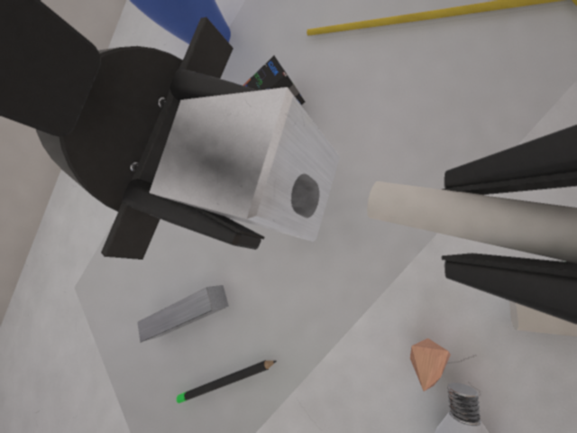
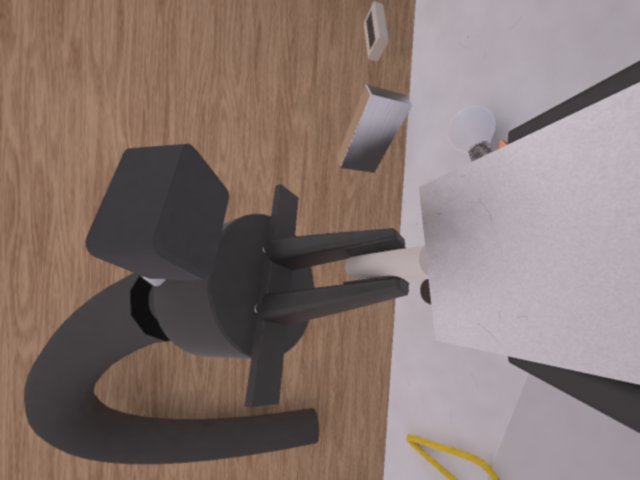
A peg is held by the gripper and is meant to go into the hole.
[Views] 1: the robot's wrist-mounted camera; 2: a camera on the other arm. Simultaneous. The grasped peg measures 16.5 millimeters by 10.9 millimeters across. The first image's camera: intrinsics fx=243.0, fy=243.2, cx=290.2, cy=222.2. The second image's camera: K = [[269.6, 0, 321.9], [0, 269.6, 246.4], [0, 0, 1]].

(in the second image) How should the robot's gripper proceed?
Turn the peg 13° clockwise, as seen from its rear end. Move the peg 4.0 mm toward the top of the picture and 4.4 mm toward the viewer. Then guide it straight in.
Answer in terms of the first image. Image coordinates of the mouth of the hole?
[306, 196]
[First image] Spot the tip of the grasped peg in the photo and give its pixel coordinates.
[377, 200]
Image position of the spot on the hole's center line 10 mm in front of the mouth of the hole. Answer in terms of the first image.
[333, 201]
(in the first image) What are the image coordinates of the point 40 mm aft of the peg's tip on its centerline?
[565, 233]
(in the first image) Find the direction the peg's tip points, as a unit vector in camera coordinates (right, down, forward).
[-0.80, -0.23, 0.56]
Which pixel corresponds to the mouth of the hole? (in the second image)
[482, 242]
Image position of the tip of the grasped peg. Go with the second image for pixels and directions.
[436, 261]
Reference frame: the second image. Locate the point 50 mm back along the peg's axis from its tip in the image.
[359, 268]
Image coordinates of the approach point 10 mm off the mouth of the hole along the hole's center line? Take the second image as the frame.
[452, 247]
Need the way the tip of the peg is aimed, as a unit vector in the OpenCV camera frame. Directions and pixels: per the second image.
[0.43, -0.11, -0.90]
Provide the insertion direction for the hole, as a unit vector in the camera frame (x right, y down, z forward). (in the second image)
[0.40, -0.14, -0.90]
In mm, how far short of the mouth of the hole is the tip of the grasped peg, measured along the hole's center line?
21.4 mm
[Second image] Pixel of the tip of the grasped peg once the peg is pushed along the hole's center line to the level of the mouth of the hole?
[495, 254]
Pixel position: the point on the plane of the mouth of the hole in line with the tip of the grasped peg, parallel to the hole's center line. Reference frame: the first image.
[315, 191]
